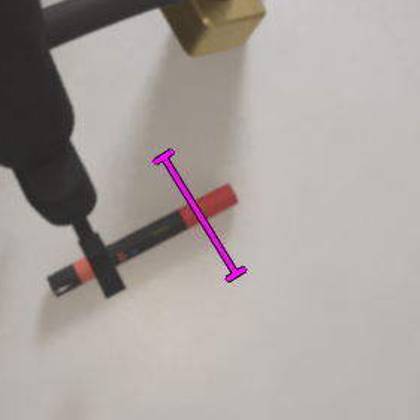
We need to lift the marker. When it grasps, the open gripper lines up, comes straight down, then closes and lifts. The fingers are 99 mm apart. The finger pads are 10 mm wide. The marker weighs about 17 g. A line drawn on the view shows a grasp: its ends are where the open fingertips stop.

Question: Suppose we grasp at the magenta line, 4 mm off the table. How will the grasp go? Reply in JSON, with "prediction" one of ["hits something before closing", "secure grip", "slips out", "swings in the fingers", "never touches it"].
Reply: {"prediction": "secure grip"}
